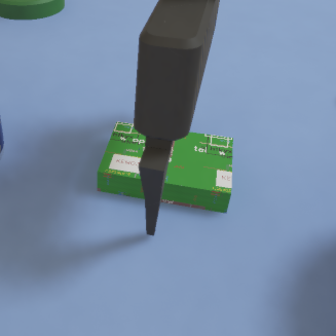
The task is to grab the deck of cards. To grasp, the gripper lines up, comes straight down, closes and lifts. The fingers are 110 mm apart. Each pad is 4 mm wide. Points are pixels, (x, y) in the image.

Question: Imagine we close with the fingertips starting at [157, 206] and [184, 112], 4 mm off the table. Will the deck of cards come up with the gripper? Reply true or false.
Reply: true
